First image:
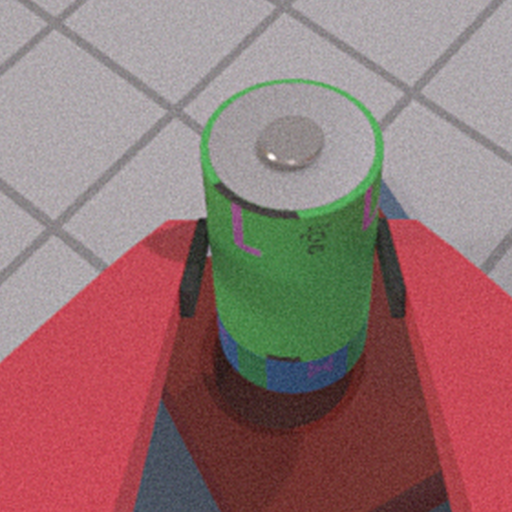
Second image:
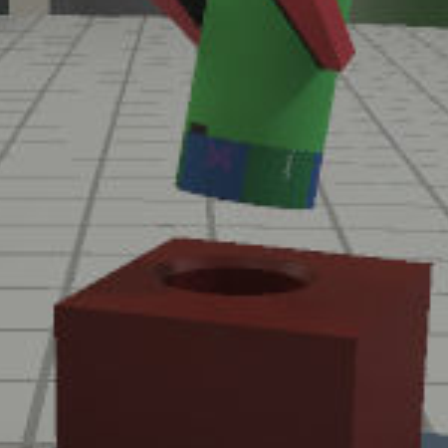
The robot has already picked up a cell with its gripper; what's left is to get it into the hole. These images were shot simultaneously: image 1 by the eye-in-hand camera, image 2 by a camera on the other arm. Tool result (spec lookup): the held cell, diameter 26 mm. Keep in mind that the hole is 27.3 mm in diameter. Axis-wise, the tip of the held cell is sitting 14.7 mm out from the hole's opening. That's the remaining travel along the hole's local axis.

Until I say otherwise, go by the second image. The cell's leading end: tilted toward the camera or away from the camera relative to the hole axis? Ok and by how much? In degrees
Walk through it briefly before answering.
If it were straight, the cell would be seen about 79° from end-on
It's seen about 86° from end-on
Its back end leans 86 - 79 = 7° away from the camera, so its leading end points toward the camera
Answer: 7° toward
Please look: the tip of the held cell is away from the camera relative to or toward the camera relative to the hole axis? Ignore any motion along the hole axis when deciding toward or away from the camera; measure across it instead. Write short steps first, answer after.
The second image: leading end at (244,198), hole at (235,274)
The first image: leading end at (293,328), hole at (282,355)
Let g be the gap along the axis, d the offset away from the second image's camera, and s the offset to the right in the second image
s ≈ 1.1 mm
In the second image it looks 13.9 mm out along the axis: 0.97 g + 0.24 d = 13.9
In the first image it looks 1.9 mm across the axis (right is positive): -0.72 d + 0.69 s = 1.9
Solving: g = 14.7 mm, d = -1.6 mm
Answer: toward
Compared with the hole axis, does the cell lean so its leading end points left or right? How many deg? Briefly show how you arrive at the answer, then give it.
Leading end at (244,198)
30 mm back along its center line: (272,37)
If it were straight, that would be at (252,35)
The difference has a component of 20.5 px right
At about 5.52 px/mm, that's 20.5 / 5.52 = 3.7 mm
Its back end leans asin(3.7 / 30) = 7° that way, so its leading end points left
Answer: 7° left
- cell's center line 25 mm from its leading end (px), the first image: (292,246)
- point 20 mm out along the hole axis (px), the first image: (282,315)
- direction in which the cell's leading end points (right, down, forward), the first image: [0.00, 0.60, 0.80]
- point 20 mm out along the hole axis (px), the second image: (239,168)
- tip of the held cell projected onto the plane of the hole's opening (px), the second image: (241,276)
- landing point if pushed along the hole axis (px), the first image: (293,356)
